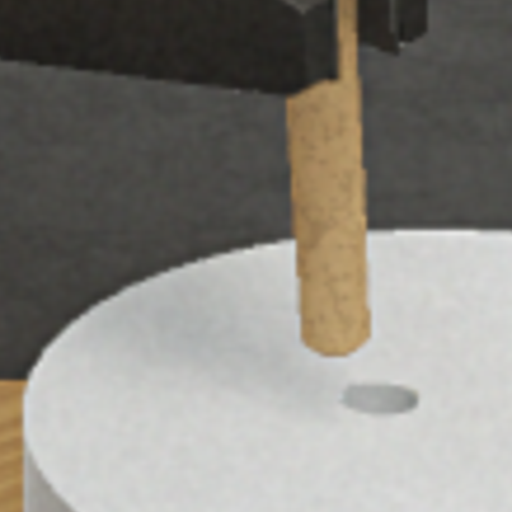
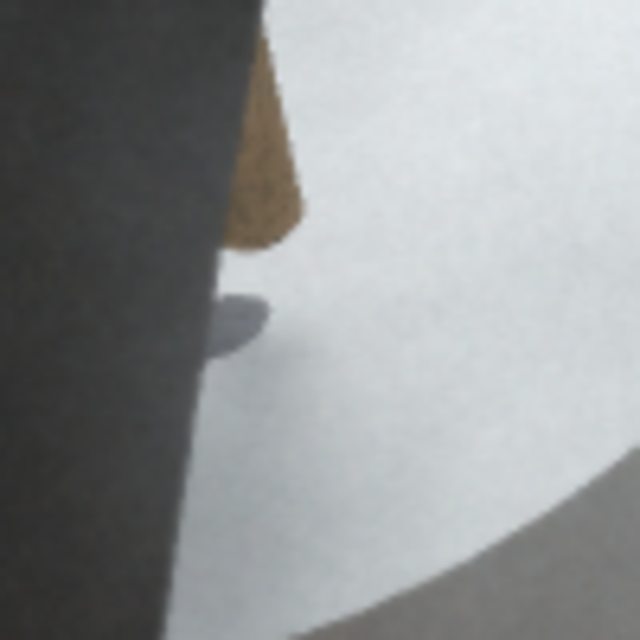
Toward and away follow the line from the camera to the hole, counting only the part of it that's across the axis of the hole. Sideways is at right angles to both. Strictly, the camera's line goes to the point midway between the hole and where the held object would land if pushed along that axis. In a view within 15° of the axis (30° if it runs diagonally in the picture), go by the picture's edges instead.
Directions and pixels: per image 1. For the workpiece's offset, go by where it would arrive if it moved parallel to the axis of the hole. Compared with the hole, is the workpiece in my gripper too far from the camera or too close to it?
It's too close to the camera.
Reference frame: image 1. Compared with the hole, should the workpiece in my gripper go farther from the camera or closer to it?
It should go farther from the camera.
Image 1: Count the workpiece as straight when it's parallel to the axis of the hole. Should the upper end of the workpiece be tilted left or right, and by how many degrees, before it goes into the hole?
Right, 4.9 degrees
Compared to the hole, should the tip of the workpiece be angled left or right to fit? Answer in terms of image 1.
Left.
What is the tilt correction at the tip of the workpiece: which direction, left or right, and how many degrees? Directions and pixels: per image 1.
Left, 4.9°
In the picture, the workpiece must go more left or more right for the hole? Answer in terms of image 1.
More right
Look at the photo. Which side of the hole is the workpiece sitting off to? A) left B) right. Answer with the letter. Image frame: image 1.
A
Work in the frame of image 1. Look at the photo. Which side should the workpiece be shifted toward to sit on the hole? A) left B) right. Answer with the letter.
B
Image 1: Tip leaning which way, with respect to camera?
Away from the camera.
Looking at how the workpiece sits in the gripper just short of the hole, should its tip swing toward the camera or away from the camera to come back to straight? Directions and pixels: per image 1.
Its tip should swing 4.6° toward the camera.
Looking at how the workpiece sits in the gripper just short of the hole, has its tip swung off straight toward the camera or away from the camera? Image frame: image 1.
Its tip has swung 4.6° away from the camera.
